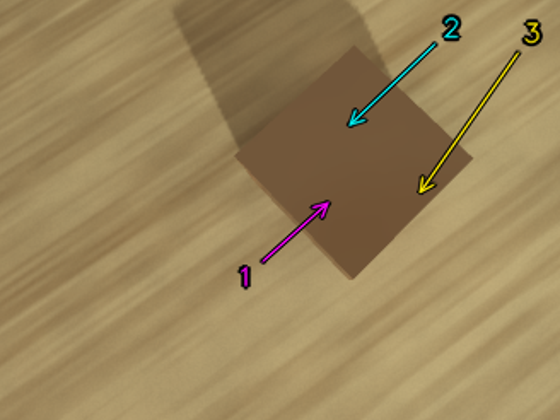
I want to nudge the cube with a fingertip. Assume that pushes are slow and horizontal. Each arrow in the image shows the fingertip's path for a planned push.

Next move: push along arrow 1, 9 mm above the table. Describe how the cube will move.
It slides along with almost no turn.
